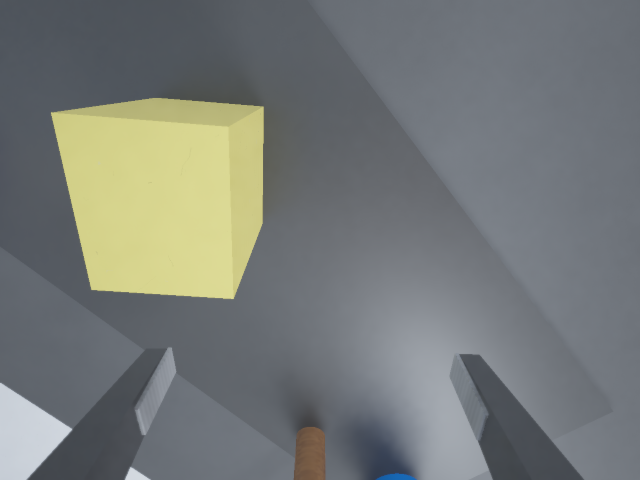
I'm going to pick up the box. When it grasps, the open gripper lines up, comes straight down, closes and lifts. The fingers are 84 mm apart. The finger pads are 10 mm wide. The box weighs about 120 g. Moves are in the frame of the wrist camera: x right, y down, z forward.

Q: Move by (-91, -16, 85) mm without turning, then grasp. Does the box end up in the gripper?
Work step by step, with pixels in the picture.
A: Open fingertips: (70, 277) and (225, 280)
Their height above the table: 66 mm
Way in: a finger hits the box at (231, 298).
Answer: No
